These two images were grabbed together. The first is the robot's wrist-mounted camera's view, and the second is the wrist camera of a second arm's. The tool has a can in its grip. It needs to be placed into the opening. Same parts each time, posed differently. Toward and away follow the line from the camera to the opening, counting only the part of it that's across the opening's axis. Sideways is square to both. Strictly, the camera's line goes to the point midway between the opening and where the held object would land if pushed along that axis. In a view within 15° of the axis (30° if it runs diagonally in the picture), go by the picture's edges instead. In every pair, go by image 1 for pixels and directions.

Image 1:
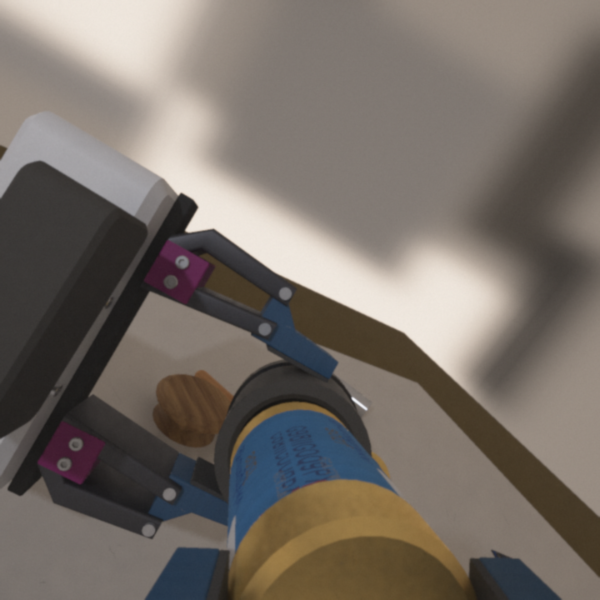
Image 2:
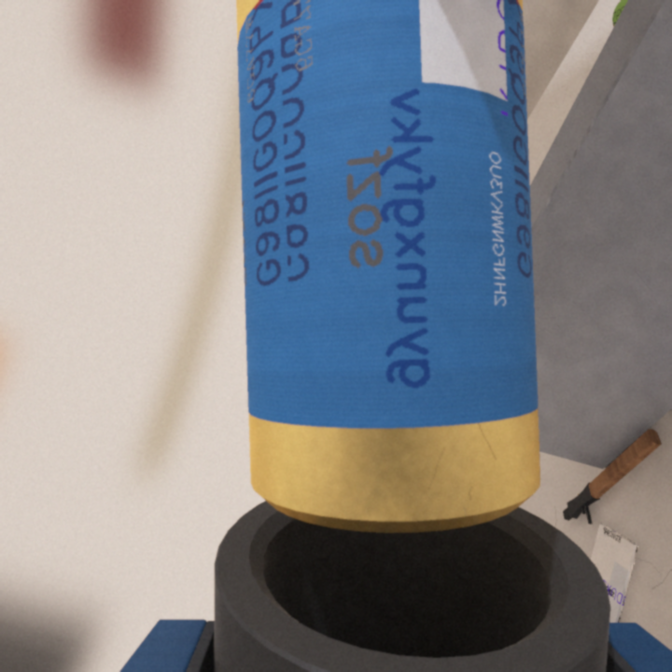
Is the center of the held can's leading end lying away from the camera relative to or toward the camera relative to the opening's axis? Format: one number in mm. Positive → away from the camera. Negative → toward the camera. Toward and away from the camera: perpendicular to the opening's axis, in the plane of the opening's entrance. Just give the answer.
-2.5
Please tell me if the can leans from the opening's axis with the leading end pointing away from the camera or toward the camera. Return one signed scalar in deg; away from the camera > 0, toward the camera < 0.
-1
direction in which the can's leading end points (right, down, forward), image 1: [-0.14, 0.00, 0.99]

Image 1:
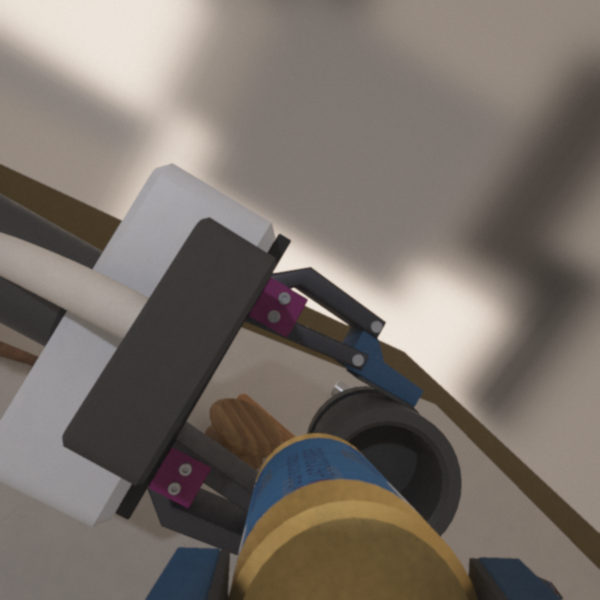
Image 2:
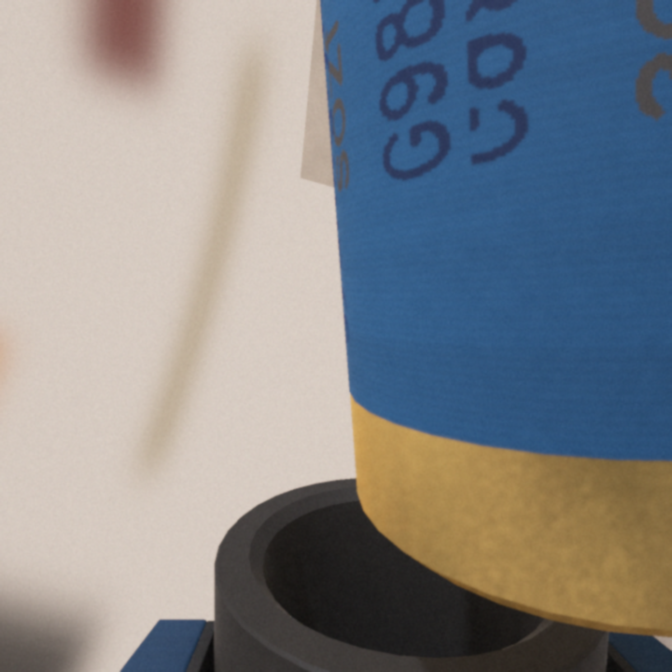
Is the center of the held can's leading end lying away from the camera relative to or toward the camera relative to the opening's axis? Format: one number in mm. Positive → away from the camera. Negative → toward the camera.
-13.5
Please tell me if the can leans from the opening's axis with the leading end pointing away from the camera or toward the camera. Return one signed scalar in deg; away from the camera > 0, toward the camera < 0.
6
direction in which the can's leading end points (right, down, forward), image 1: [-0.04, 0.16, 0.99]

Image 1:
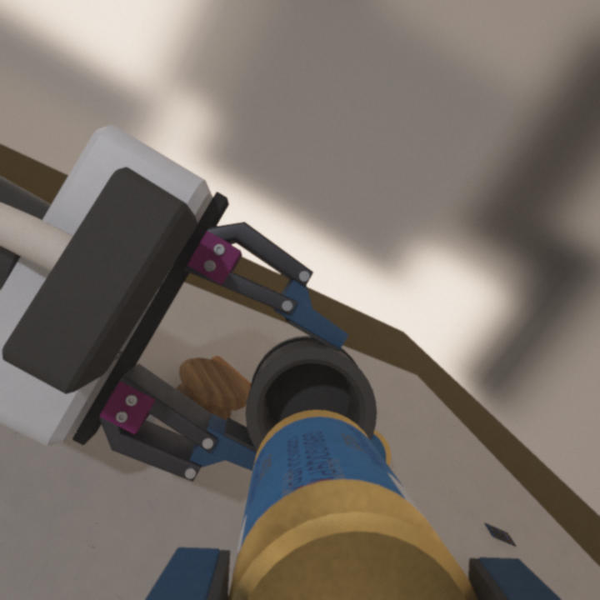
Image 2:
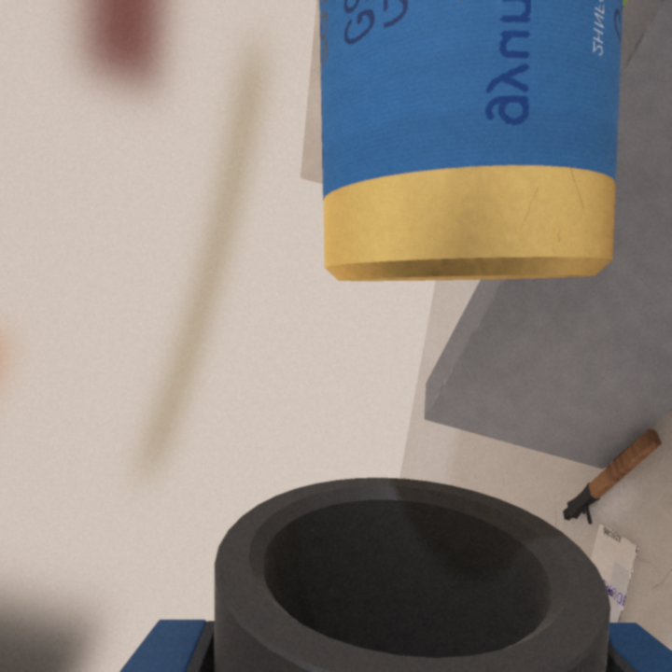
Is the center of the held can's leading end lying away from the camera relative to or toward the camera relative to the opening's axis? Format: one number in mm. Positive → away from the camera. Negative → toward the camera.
8.5
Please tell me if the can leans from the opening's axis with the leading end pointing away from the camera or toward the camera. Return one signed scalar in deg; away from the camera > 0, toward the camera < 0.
2
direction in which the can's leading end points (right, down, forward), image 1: [-0.04, 0.04, 1.00]

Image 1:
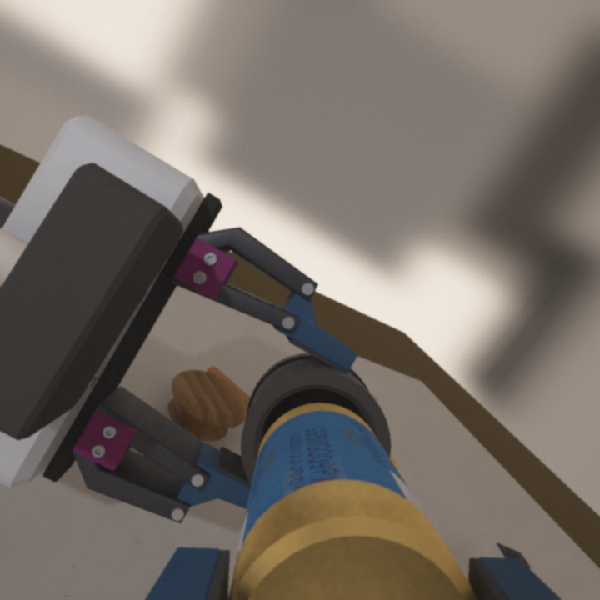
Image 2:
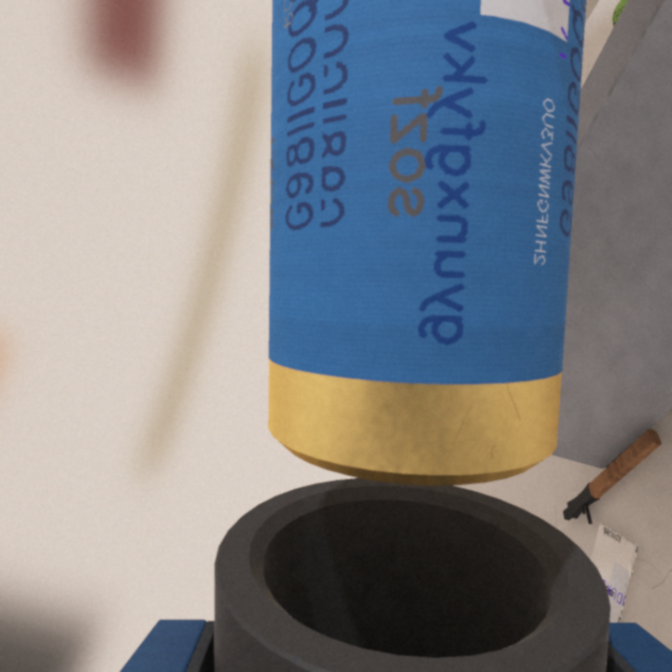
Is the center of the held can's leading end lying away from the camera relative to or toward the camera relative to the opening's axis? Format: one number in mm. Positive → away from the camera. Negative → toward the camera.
0.0
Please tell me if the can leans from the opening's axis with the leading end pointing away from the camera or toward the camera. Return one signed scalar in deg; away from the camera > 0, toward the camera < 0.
0
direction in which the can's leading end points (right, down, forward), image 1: [-0.02, 0.00, 1.00]

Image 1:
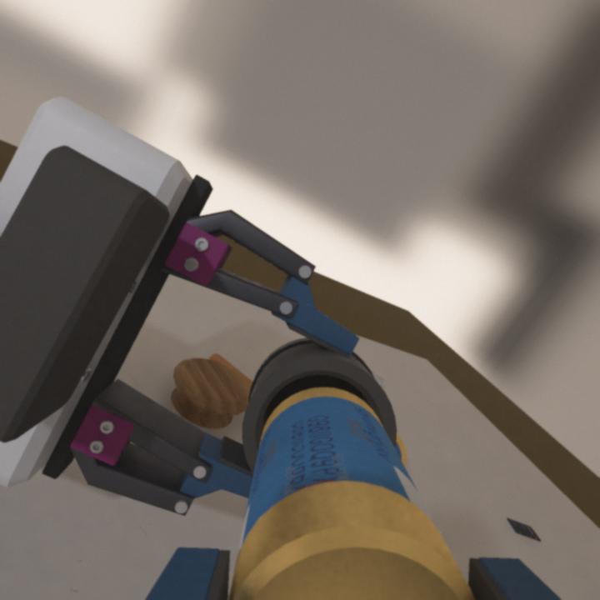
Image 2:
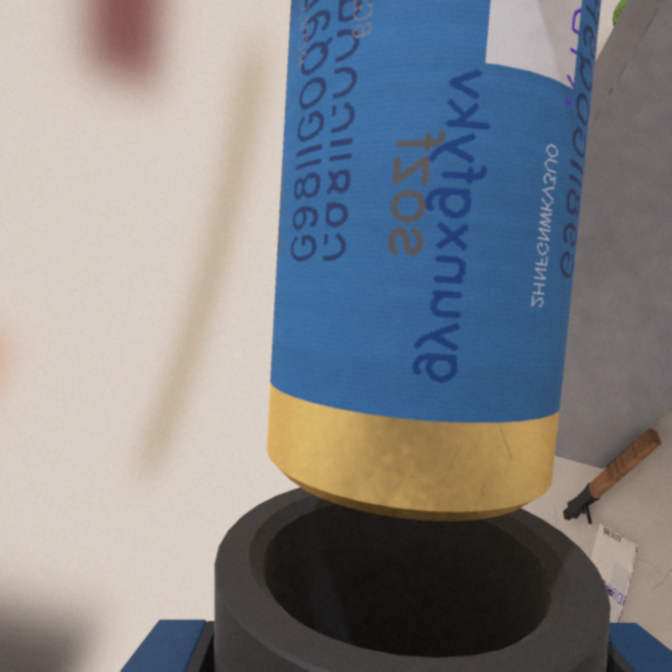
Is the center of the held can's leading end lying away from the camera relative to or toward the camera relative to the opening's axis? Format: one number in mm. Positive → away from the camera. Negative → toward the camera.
-0.1
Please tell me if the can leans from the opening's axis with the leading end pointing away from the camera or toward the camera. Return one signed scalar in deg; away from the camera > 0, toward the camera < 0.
-2
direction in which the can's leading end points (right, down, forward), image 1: [-0.01, -0.08, 1.00]

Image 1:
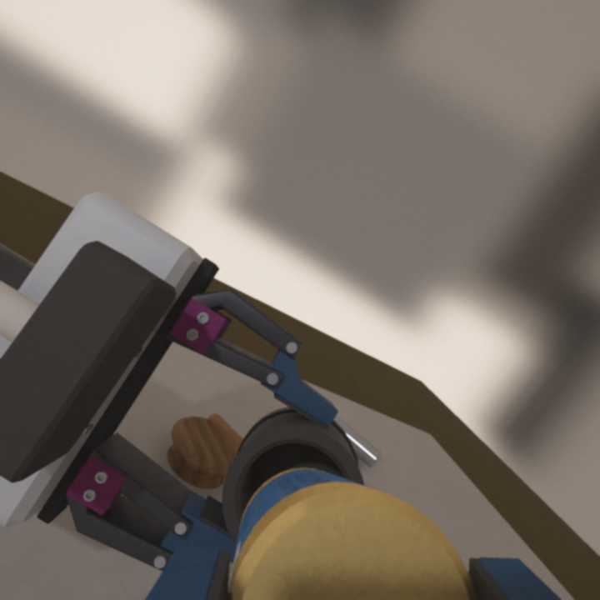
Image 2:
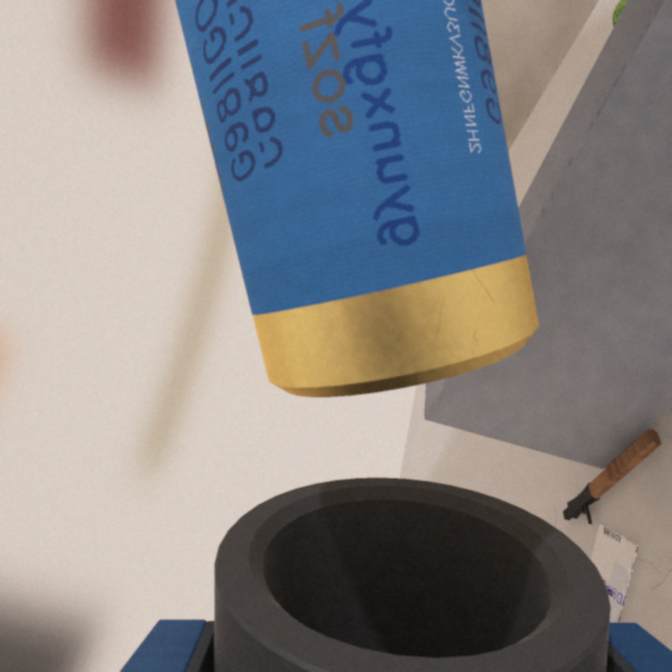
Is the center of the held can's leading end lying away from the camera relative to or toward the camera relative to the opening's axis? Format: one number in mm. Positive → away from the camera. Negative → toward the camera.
1.4
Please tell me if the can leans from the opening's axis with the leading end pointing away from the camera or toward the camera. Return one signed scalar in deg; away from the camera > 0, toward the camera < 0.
13
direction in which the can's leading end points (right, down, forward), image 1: [-0.10, 0.32, 0.94]
